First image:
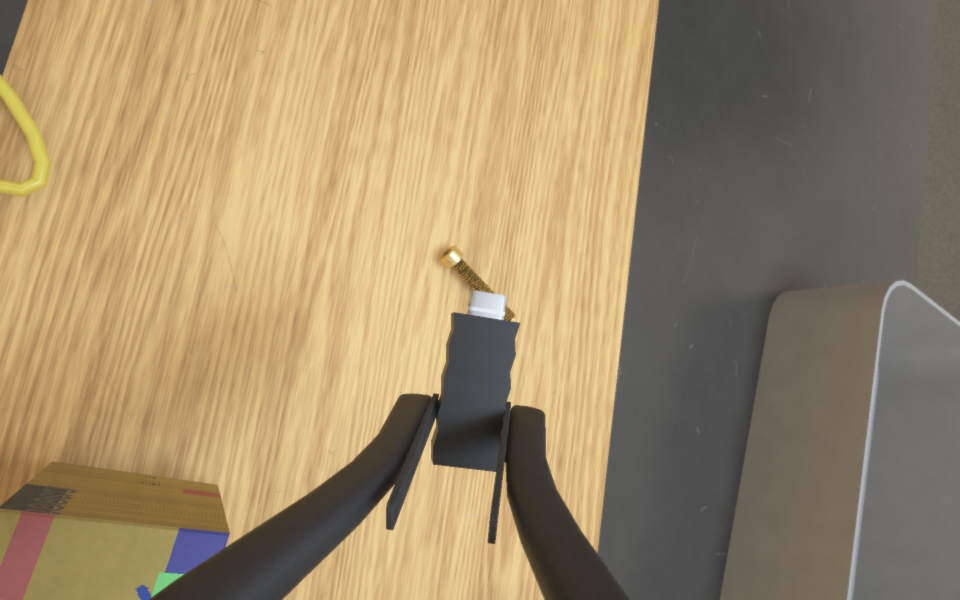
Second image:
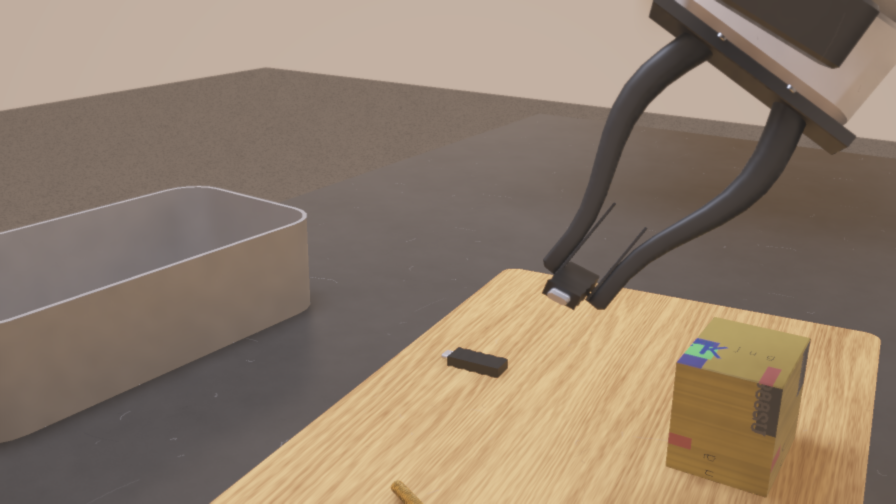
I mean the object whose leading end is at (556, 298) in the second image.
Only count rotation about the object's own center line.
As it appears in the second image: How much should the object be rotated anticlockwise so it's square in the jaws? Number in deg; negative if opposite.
-13.6
